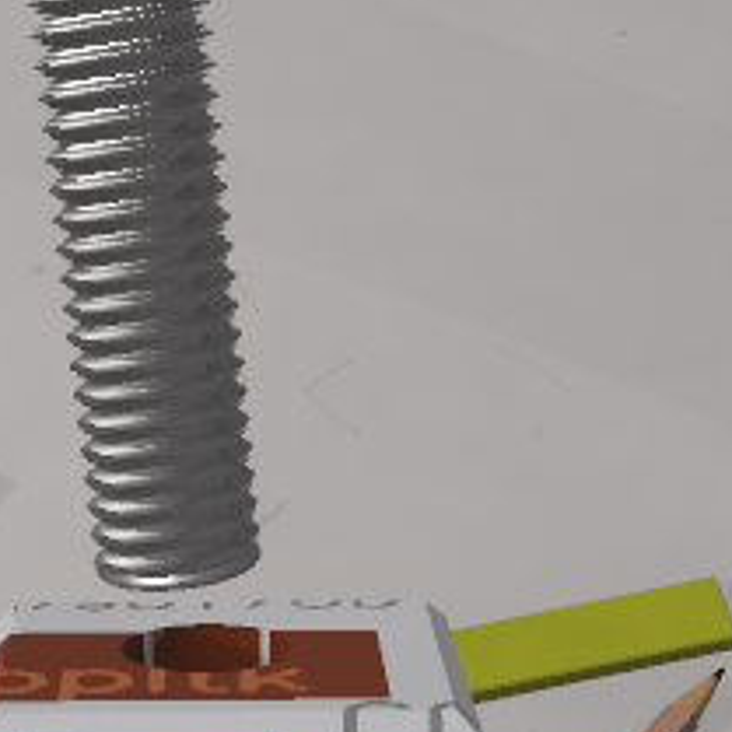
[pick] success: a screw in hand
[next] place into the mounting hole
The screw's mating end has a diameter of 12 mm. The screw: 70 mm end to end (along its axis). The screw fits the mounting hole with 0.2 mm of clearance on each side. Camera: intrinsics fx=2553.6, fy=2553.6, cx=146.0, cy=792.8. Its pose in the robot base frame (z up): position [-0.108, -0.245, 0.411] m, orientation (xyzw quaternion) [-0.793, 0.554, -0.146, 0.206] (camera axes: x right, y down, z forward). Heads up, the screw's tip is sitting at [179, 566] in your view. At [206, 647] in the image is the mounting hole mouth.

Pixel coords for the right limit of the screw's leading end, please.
[261, 558]
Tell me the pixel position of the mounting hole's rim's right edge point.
[293, 646]
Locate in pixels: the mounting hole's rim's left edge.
[119, 648]
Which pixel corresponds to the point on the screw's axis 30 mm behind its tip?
[132, 129]
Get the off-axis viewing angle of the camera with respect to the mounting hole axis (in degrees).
74°
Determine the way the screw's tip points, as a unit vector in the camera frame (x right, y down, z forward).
[0.11, 0.92, 0.37]
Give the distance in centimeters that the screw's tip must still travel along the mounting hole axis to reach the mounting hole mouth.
0.62 cm
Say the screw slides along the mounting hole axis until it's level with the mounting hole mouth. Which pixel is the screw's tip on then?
[180, 652]
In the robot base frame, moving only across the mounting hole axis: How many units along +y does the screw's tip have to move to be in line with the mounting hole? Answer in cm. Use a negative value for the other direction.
-0.15
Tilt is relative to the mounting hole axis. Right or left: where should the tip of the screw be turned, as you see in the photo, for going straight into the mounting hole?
left
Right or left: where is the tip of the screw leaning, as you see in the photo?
right
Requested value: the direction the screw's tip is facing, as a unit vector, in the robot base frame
[-0.55, -0.32, -0.77]
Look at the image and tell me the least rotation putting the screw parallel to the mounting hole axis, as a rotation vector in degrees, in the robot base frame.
[3, 4, -4]
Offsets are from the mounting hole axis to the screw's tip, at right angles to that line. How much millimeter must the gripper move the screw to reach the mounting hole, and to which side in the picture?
1.9 mm to the right
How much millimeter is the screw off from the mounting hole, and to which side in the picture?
1.9 mm to the left
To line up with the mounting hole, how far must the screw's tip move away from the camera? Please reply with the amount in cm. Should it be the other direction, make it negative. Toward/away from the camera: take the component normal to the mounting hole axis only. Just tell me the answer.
0.12
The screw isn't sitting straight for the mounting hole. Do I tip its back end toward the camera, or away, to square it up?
Away
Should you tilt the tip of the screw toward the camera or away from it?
toward
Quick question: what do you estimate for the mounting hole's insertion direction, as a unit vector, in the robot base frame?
[-0.61, -0.24, -0.75]
